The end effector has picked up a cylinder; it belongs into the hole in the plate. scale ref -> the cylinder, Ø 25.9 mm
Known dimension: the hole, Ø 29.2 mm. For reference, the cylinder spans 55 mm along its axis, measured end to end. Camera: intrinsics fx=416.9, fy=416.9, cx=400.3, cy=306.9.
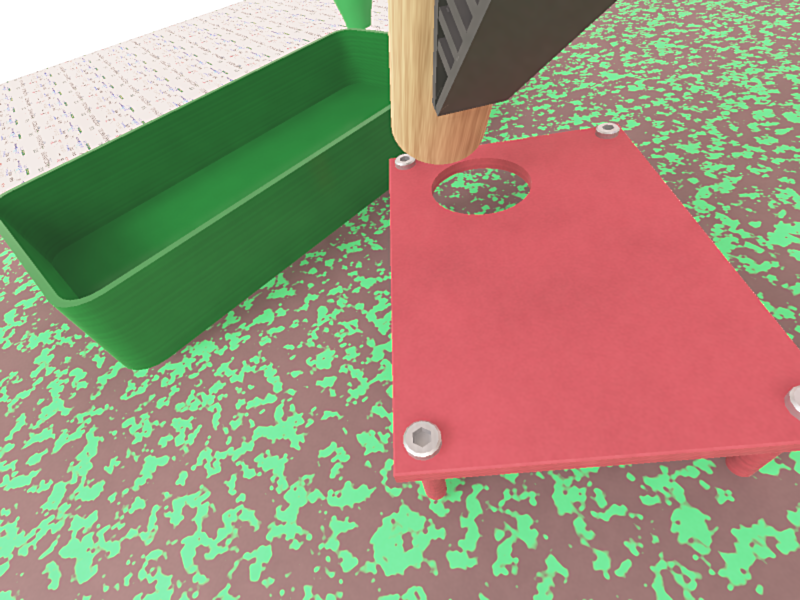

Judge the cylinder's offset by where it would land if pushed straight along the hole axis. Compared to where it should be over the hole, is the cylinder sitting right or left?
left

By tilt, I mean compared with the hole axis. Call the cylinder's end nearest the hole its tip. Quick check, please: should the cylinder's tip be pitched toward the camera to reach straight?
Yes

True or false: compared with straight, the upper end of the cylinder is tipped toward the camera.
True

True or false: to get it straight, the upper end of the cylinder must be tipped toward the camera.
False

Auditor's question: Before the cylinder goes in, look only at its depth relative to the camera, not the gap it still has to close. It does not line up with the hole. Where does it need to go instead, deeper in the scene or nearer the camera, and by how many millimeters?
Nearer the camera, 5.2 mm

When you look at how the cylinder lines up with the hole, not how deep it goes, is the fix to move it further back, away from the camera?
No

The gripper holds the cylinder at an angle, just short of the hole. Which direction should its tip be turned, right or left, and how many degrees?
Right, 9 degrees

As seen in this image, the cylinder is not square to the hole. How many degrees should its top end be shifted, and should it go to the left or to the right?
9 degrees, to the left

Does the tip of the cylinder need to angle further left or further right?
Further right
